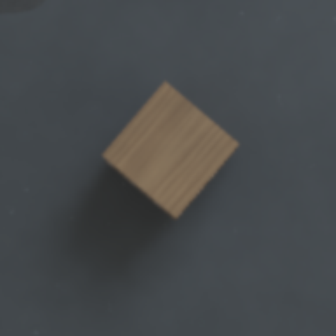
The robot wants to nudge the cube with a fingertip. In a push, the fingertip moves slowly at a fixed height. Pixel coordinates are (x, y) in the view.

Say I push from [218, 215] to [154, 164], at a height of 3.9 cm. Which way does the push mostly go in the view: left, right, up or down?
left

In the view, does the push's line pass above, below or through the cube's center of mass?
Below it

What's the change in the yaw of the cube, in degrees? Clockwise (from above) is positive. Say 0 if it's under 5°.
40
